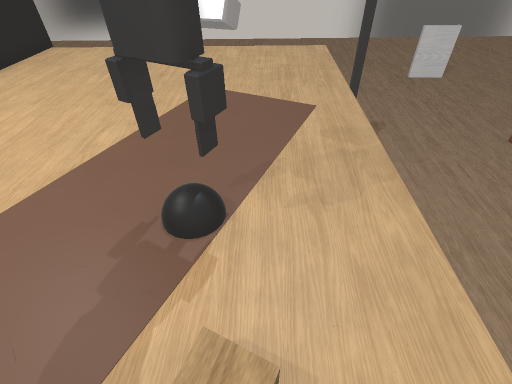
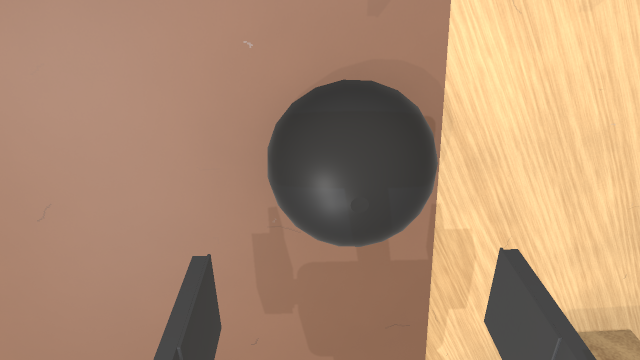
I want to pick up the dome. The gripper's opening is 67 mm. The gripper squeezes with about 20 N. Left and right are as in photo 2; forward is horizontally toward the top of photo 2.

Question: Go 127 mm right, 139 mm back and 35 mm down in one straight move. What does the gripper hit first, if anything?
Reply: Nothing
